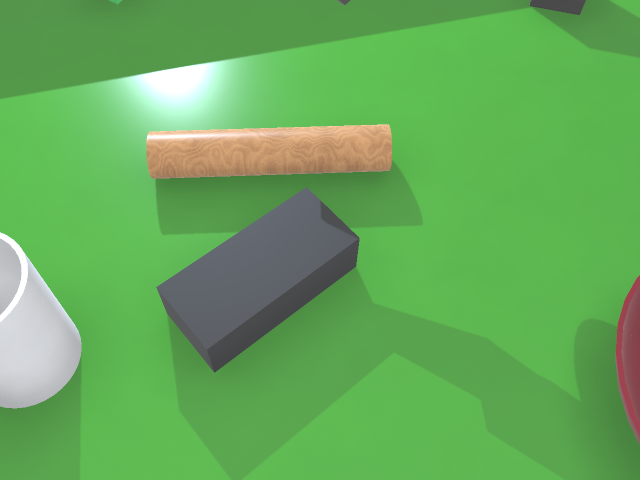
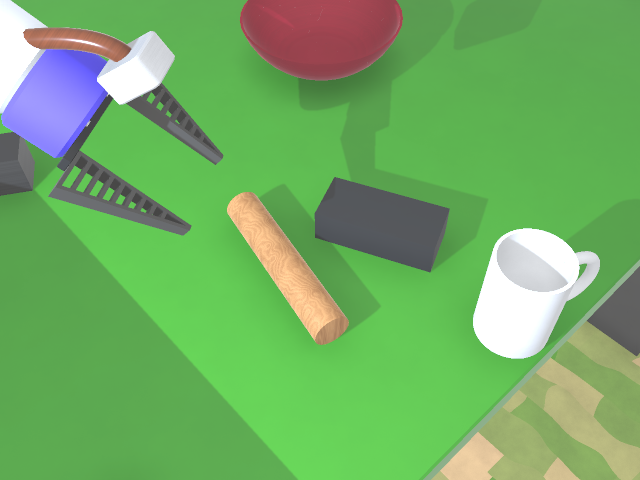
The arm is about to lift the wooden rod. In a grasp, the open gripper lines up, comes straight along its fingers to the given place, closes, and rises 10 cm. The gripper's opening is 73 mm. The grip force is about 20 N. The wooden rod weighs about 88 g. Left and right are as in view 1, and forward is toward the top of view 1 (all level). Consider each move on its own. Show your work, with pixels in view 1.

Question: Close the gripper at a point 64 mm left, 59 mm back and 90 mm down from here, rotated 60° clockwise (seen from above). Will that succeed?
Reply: Open fingertips: [183, 181] and [213, 102]
Their height above the table: 32 mm
Way in: clear.
The fingers overlap it by 8 mm from their tips.
They meet a corner or a slope.
That's too steep for friction to hold.
Answer: No.

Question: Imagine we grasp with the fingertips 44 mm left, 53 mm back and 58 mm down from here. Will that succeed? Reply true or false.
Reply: Open fingertips: [184, 75] and [264, 128]
Their height above the table: 64 mm
Way in: clear.
Between the pads: nothing. They close 35 mm to the side of it.
Answer: false

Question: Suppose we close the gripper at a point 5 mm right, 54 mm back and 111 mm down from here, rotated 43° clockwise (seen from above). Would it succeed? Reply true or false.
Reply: Open fingertips: [295, 118] and [305, 196]
Their height above the table: 11 mm
Way in: clear.
The fingers overlap it by 41 mm from their tips.
Width at the pads: 33 mm
Once gripped, the pads press on it about 5° from head-on.
Weight: about 88 g
Center of mass: [270, 151]
The pads can hold that.
Answer: true

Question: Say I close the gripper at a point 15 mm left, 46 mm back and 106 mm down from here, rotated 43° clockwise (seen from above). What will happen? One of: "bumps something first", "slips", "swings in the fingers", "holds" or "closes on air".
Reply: Open fingertips: [268, 104] and [276, 181]
Their height above the table: 16 mm
Way in: clear.
The fingers overlap it by 33 mm from their tips.
Width at the pads: 32 mm
Once gripped, the pads press on it head-on.
Weight: about 88 g
Center of mass: [270, 151]
The pads can hold that.
Answer: holds

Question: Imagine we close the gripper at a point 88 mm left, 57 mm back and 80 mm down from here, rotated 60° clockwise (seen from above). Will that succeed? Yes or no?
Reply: Open fingertips: [145, 170] and [178, 90]
Their height above the table: 41 mm
Way in: clear.
Between the pads: nothing. They close 5 mm to the side of it.
Answer: No
